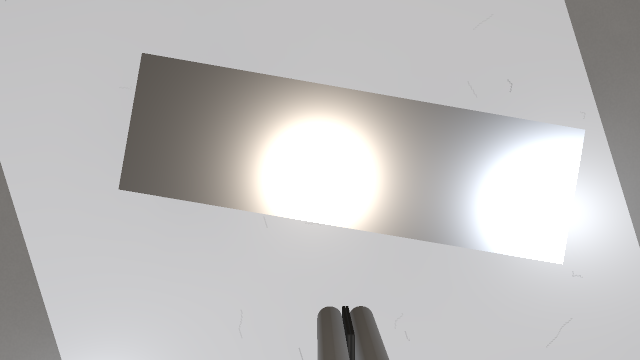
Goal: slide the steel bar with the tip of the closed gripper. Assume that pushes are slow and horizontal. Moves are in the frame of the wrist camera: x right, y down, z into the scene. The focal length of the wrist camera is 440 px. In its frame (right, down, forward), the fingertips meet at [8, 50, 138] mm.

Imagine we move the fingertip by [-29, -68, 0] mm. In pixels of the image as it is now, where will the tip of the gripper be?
[252, 120]

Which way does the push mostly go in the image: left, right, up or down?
up

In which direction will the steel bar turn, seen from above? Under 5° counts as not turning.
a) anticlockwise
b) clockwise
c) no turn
b

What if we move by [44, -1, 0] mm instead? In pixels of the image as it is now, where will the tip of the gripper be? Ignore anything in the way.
[484, 336]
